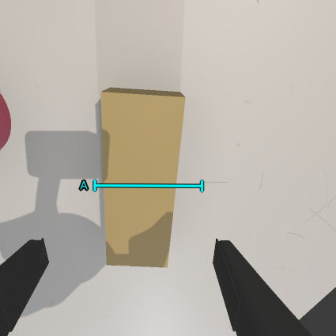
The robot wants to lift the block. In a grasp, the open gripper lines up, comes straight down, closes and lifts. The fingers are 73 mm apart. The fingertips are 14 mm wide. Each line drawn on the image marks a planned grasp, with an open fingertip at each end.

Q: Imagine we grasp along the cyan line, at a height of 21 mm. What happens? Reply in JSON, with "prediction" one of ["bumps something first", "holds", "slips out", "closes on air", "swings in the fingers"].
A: {"prediction": "holds"}
